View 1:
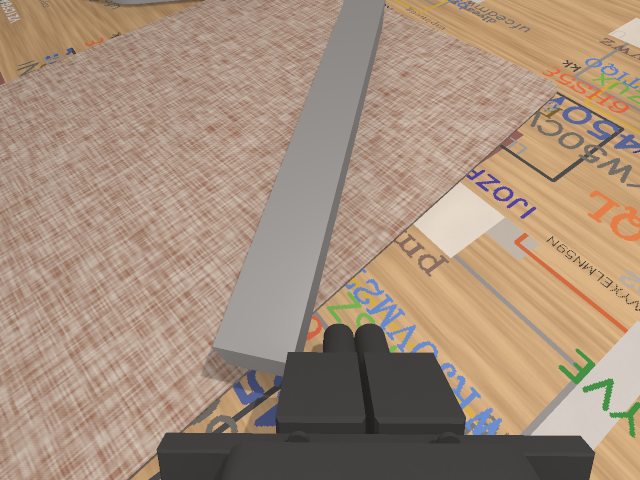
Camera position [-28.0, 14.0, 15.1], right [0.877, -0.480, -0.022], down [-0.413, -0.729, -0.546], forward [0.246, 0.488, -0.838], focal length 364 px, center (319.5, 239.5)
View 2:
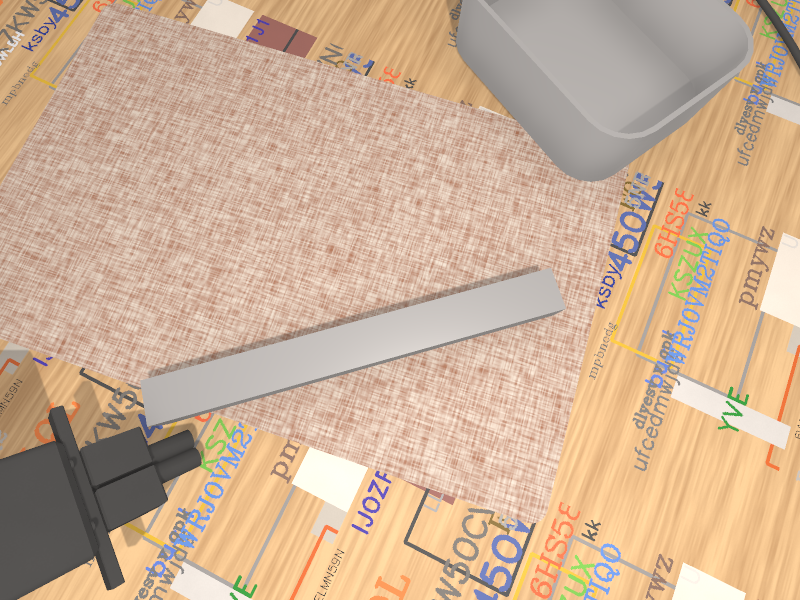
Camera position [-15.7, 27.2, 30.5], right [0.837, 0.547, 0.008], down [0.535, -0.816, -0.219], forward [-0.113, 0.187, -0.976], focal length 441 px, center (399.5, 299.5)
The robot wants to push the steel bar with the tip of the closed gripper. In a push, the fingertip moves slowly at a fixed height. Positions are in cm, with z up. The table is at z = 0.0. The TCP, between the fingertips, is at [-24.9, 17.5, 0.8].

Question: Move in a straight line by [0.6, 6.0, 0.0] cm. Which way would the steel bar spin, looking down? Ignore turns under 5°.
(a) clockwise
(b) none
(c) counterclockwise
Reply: a

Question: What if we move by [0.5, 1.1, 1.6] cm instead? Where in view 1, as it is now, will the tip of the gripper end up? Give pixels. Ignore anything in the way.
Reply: [351, 296]

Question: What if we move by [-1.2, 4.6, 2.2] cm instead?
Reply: [271, 239]

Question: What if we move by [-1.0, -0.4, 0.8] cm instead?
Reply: [338, 358]
